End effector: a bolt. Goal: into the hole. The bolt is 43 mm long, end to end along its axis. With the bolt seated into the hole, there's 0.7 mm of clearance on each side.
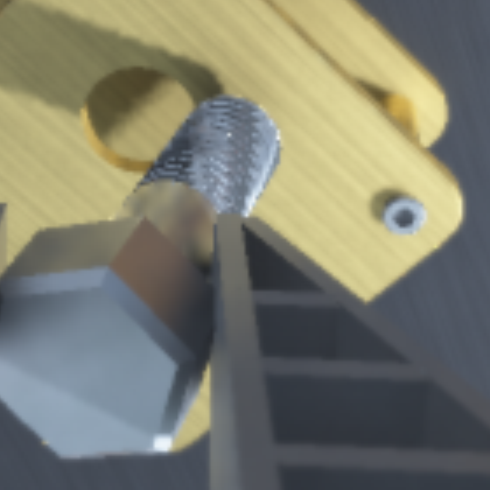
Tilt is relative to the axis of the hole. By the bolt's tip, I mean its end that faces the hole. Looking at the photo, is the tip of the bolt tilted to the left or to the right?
To the right.

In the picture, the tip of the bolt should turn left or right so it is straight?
left

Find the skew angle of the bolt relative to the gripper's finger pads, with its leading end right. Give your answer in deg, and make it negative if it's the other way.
17

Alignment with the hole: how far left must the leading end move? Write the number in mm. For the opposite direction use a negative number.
9.3

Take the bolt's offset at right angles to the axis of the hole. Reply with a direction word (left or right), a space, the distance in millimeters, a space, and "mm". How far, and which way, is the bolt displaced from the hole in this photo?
right 9.3 mm
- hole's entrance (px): (139, 121)
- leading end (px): (233, 140)
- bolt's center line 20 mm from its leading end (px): (172, 232)
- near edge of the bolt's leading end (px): (242, 96)
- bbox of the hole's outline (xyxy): [82, 67, 196, 172]
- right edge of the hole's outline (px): (196, 132)
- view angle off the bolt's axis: 28 deg
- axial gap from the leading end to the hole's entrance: 3.3 mm
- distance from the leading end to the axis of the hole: 9.4 mm
